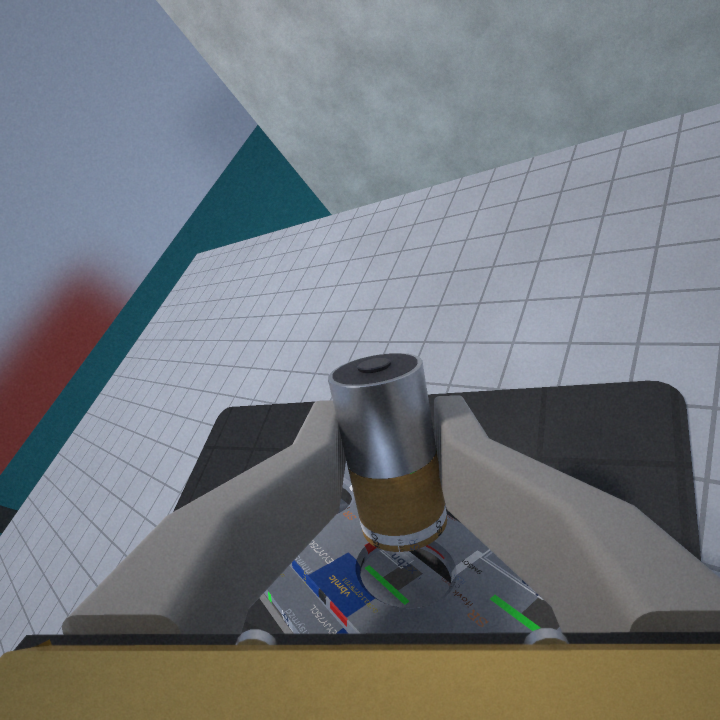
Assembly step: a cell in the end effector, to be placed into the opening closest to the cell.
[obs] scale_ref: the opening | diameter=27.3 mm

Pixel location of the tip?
(404, 522)
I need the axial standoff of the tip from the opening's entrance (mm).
12 mm
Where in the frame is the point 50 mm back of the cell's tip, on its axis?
(374, 367)
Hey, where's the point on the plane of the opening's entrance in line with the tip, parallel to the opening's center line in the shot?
(403, 554)
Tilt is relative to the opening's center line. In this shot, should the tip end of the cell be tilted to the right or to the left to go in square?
It should be tilted to the left.
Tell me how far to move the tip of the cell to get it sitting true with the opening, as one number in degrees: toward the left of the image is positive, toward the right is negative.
9.8°
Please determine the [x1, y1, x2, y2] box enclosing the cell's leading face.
[362, 496, 447, 553]
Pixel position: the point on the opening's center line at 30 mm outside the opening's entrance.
(406, 478)
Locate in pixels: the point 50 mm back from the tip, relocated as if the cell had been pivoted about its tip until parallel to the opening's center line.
(406, 364)
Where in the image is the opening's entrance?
(405, 566)
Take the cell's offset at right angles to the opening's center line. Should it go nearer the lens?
Yes
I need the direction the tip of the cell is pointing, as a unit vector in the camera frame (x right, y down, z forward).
[0.19, 0.94, 0.28]
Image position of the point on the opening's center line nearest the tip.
(405, 533)
